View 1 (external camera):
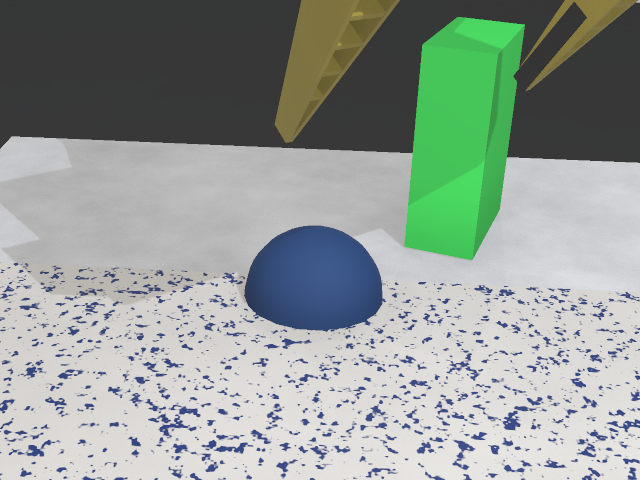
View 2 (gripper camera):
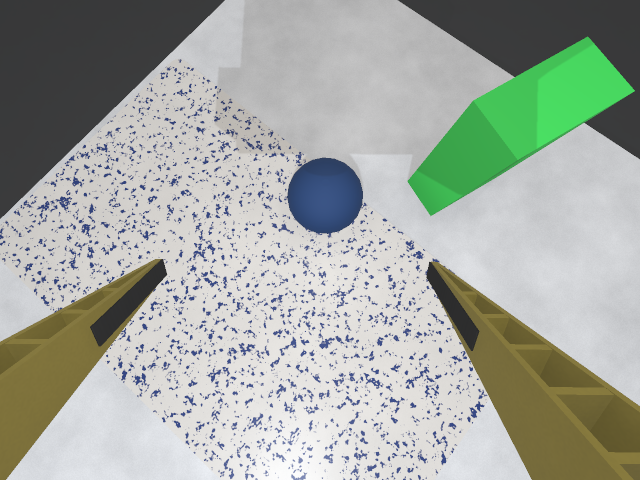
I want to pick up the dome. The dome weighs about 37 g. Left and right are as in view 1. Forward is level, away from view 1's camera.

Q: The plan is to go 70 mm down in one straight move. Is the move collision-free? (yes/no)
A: yes
